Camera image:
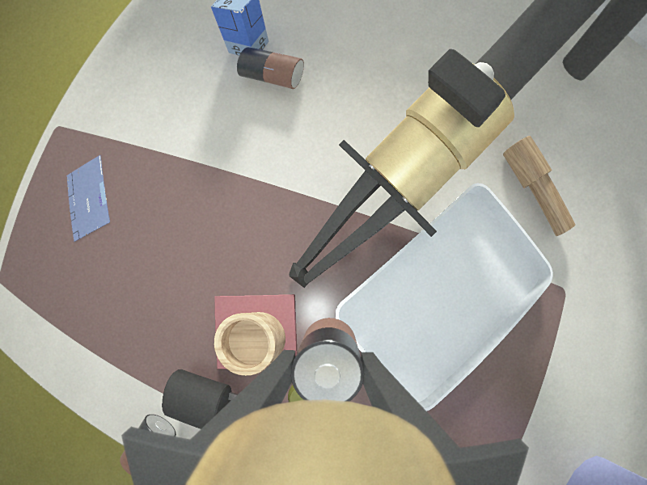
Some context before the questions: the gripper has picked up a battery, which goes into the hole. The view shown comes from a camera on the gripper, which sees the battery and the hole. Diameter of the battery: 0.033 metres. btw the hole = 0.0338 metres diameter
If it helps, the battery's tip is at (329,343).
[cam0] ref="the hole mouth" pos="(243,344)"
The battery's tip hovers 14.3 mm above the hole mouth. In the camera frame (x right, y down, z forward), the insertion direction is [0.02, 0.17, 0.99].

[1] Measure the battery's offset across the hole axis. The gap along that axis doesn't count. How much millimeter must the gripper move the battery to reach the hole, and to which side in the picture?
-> 58.3 mm to the left
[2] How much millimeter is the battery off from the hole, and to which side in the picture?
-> 58.3 mm to the right
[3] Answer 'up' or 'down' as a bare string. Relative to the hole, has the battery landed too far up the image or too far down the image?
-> up
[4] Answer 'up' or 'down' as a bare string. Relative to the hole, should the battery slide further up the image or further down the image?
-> down
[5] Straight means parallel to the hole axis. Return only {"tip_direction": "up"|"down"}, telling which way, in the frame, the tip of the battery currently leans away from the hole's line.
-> {"tip_direction": "up"}
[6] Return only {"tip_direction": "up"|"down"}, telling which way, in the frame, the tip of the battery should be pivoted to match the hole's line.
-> {"tip_direction": "down"}
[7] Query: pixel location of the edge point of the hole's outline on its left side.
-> (220,343)
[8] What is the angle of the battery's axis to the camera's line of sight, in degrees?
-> 14.1°
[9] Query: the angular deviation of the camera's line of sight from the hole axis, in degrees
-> 16.1°
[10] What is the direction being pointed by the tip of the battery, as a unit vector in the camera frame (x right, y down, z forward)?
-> [0.03, 0.04, 1.00]
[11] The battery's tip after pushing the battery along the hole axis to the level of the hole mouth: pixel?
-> (329,341)
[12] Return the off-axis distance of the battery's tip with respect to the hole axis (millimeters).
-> 58.4 mm
